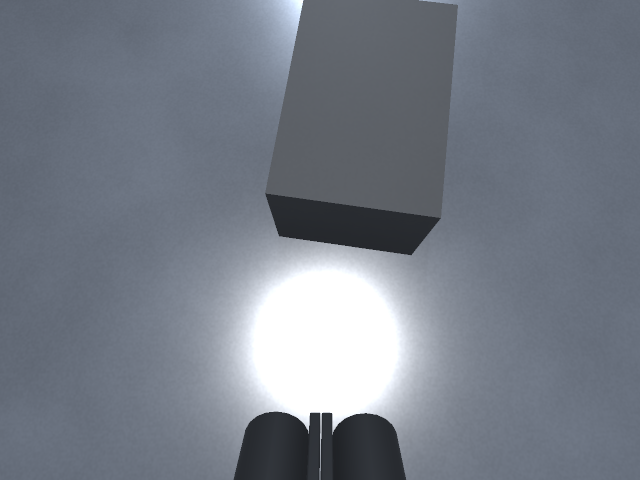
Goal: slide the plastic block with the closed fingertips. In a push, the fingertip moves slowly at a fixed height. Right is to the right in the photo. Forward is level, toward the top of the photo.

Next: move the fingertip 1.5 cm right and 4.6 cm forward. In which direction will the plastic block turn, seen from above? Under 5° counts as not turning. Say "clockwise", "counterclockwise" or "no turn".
counterclockwise

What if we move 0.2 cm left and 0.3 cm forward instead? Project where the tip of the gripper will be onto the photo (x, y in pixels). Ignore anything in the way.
(309, 424)

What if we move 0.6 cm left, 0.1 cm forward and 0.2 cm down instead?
(287, 436)
